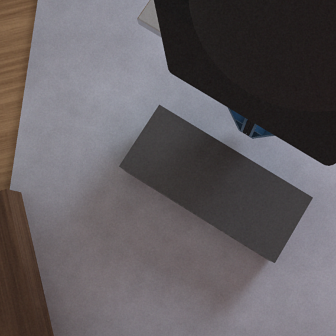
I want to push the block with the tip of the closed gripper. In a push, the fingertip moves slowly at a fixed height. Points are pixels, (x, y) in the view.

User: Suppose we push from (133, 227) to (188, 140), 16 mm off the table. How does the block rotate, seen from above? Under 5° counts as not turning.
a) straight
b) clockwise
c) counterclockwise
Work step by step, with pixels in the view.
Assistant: In the view, it goes mostly up.
The center of mass is at (215, 184).
The push's line passes left of the center of mass.
Pushing up, left of the center of mass, turns it clockwise.
Answer: b
